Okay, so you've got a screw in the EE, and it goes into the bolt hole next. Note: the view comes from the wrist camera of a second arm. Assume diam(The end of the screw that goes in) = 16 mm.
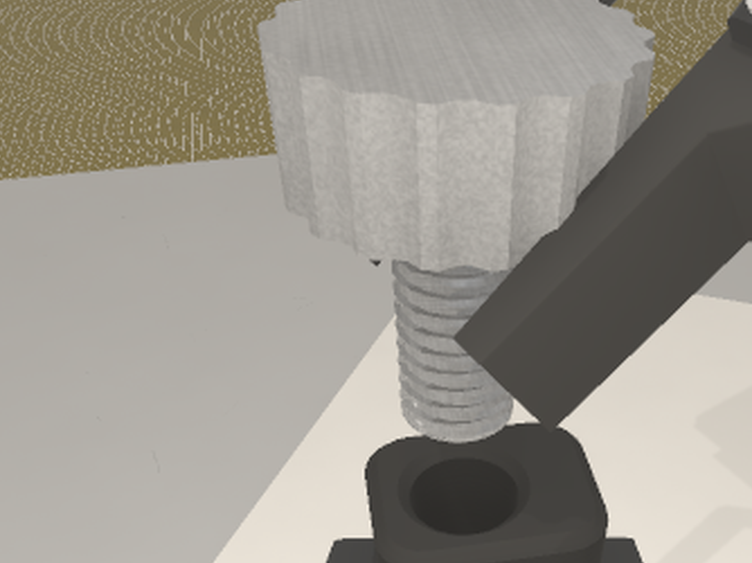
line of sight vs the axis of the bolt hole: 46°
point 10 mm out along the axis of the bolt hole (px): (462, 434)
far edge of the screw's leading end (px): (456, 377)
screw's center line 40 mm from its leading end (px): (458, 92)
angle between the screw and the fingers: 52°
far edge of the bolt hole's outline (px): (462, 449)
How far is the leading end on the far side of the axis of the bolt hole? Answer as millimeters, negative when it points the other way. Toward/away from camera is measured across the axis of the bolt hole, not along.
3
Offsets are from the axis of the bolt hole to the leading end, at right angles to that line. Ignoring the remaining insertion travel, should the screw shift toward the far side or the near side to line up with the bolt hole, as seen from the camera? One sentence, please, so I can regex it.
It should shift toward the near side.
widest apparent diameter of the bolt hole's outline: 110 px
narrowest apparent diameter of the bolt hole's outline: 77 px
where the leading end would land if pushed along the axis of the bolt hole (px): (459, 473)
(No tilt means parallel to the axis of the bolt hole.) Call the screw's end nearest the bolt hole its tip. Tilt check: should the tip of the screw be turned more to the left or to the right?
right
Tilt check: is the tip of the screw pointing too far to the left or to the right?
left
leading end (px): (457, 408)
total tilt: 2°
